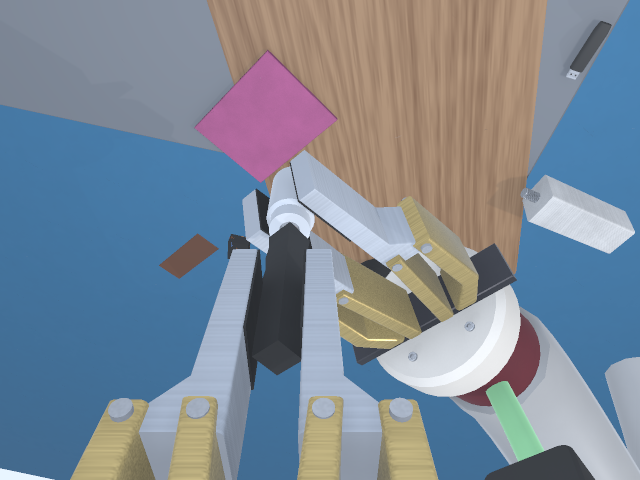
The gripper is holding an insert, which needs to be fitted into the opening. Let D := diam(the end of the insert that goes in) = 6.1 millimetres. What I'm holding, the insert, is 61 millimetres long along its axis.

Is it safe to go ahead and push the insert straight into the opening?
Yes. It's lined up and straight, so slide it straight in.
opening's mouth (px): (289, 230)
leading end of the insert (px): (290, 231)
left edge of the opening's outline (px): (280, 229)
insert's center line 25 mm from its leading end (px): (286, 273)
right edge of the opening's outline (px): (298, 231)
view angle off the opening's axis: 34°
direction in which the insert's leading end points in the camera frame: [0.00, -0.56, 0.83]
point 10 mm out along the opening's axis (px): (287, 246)
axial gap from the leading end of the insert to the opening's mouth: 0 mm
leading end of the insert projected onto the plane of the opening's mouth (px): (290, 230)
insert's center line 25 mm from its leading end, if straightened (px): (286, 273)
